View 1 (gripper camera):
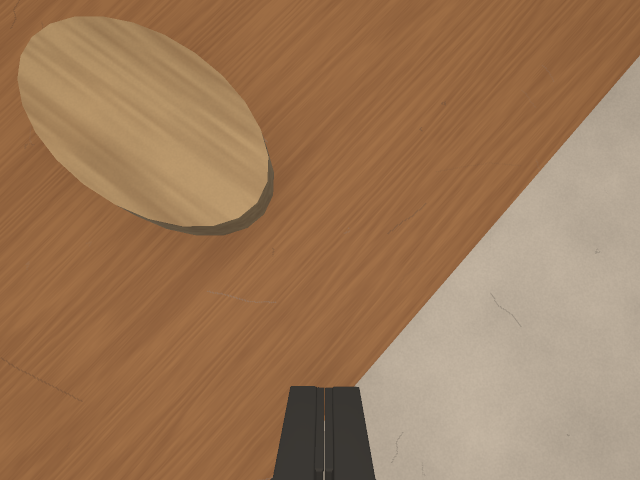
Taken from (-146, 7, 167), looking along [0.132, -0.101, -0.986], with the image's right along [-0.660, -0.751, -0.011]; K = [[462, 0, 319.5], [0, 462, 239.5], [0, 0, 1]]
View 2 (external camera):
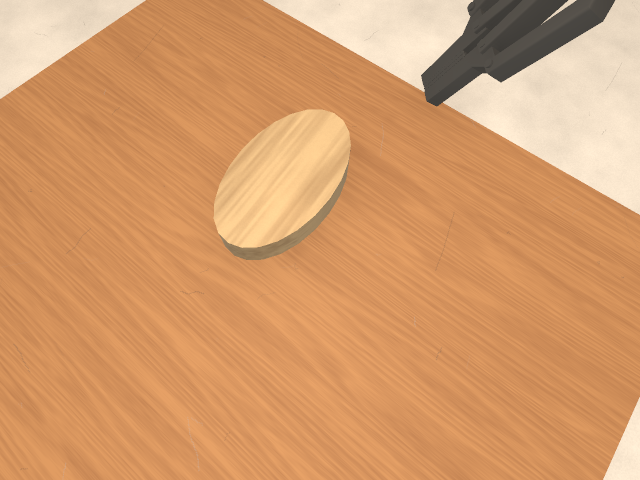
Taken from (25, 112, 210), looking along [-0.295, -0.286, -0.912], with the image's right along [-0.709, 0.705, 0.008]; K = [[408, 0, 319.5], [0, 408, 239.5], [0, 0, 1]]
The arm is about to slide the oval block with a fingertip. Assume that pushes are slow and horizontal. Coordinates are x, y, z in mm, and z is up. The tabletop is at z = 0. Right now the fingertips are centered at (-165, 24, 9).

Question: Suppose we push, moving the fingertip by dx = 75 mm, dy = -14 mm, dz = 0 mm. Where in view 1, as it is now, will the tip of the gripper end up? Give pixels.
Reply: (213, 205)

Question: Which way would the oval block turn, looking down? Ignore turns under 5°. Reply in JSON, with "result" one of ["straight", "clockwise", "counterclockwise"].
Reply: {"result": "straight"}
